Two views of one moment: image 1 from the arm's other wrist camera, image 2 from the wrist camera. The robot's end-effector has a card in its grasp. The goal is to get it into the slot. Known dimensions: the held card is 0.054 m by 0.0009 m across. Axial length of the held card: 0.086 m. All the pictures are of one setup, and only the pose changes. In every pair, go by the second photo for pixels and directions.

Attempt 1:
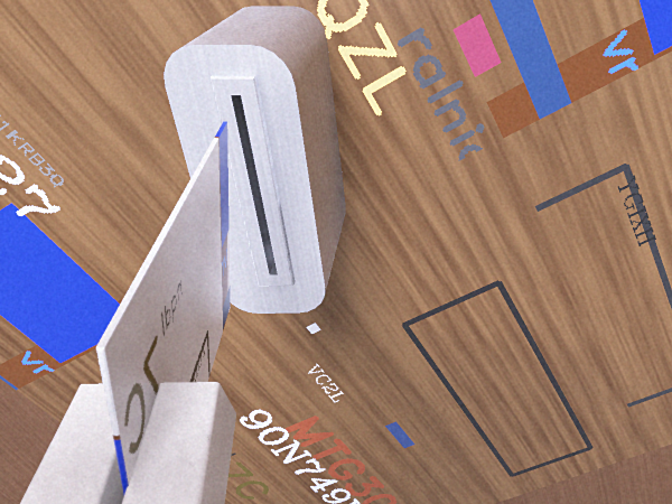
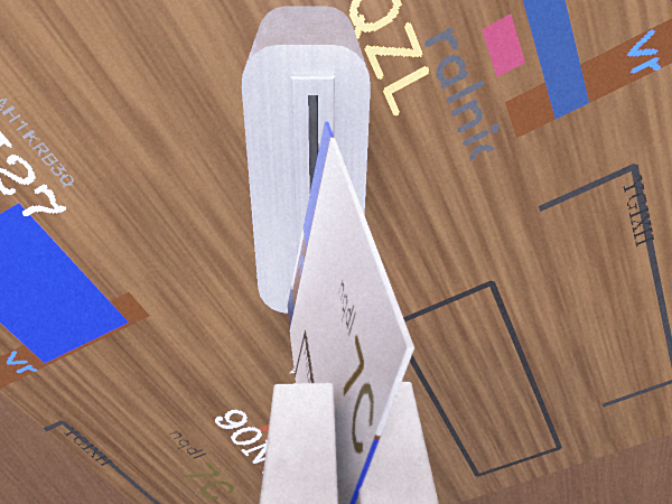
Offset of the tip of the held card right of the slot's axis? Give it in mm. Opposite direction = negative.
-2.5

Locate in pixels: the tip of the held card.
(305, 223)

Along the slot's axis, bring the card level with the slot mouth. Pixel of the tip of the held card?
(305, 190)

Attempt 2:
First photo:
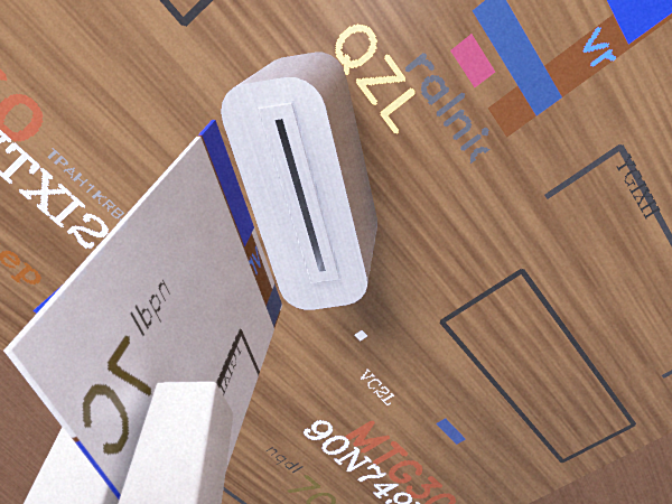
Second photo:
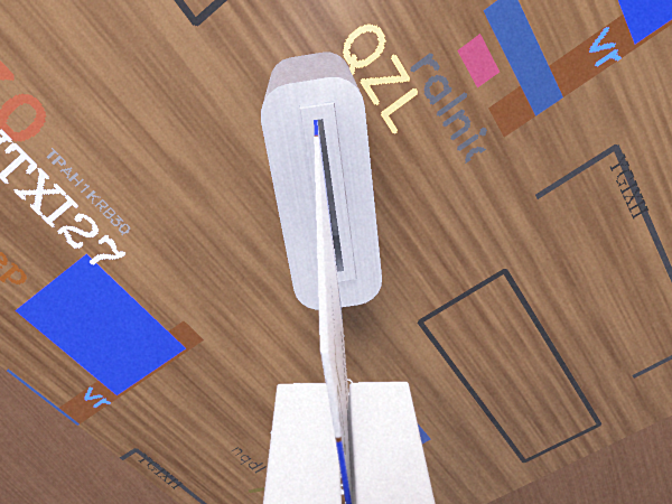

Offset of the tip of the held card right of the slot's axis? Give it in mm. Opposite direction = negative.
-1.2

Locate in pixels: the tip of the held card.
(328, 222)

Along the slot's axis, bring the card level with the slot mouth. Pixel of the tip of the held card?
(322, 164)
